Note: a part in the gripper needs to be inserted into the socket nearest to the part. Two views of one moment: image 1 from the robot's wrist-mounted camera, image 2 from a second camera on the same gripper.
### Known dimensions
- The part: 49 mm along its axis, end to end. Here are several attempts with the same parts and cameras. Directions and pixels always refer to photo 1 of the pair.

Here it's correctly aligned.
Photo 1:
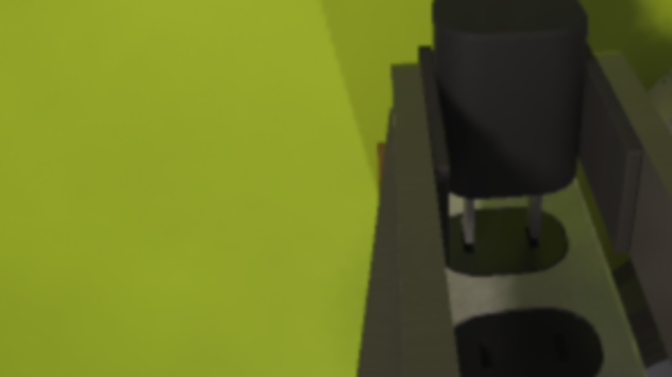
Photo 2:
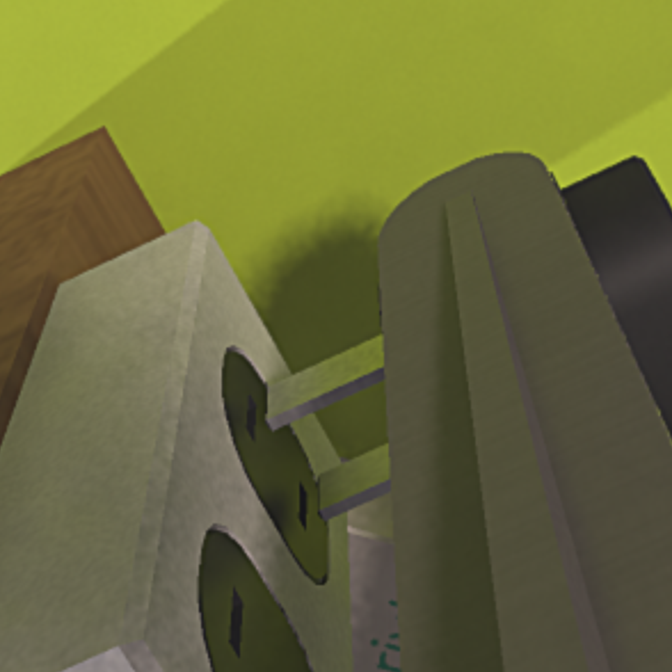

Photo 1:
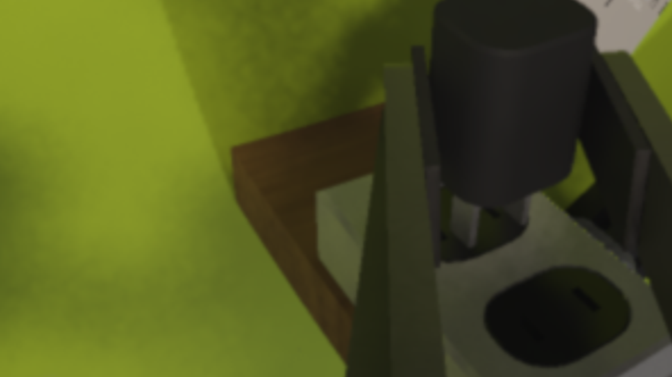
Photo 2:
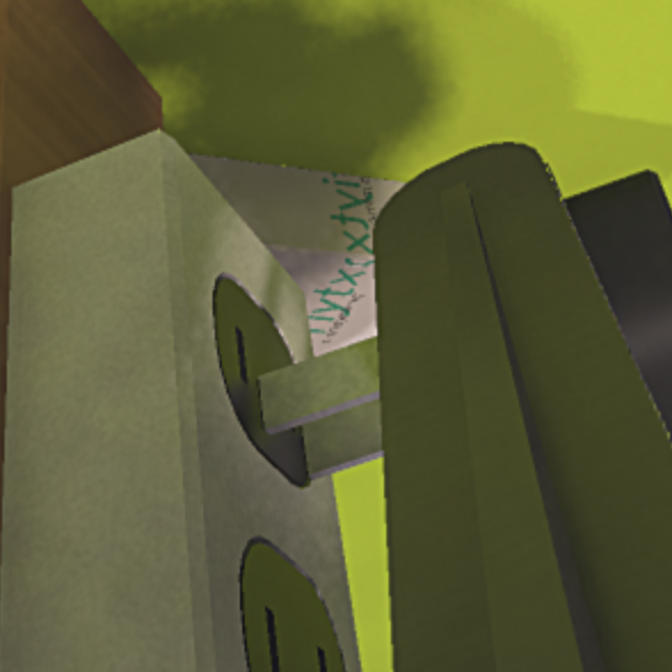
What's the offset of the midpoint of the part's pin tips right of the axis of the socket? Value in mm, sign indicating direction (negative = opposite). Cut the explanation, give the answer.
5.4

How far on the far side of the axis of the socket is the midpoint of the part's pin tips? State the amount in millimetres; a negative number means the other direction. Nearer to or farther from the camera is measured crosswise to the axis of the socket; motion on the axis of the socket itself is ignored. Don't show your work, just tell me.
-2.2

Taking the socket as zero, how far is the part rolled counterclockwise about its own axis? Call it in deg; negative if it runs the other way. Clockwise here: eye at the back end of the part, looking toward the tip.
0

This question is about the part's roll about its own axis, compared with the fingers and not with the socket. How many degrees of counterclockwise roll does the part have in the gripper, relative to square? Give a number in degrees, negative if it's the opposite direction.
29

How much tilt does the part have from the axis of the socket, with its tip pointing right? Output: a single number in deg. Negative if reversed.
-1

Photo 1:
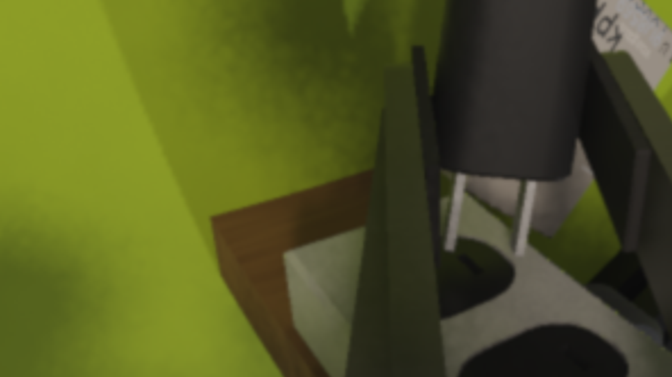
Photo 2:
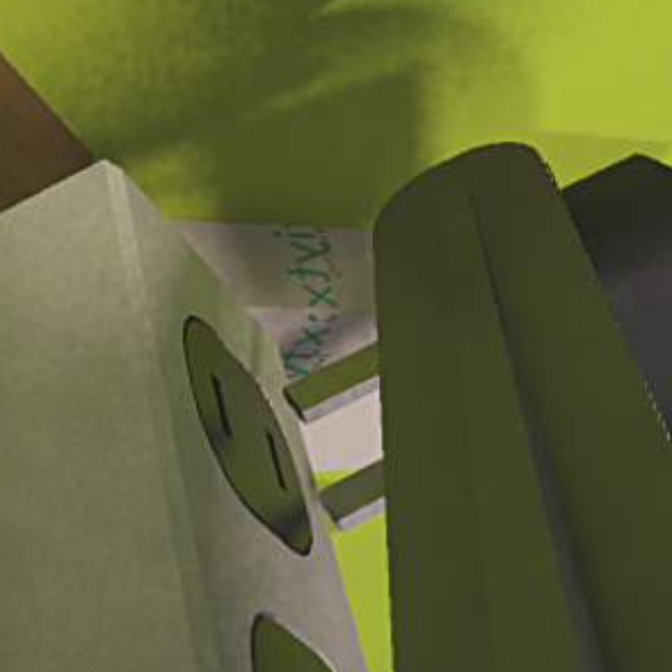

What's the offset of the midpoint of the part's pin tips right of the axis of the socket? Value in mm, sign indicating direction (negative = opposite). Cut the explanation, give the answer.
7.5

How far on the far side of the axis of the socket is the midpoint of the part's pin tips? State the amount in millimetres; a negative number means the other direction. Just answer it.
4.1

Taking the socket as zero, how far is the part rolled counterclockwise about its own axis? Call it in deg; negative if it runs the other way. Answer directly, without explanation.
-27

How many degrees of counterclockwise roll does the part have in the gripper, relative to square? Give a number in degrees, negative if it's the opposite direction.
1

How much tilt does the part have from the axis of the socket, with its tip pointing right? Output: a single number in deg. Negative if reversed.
-9
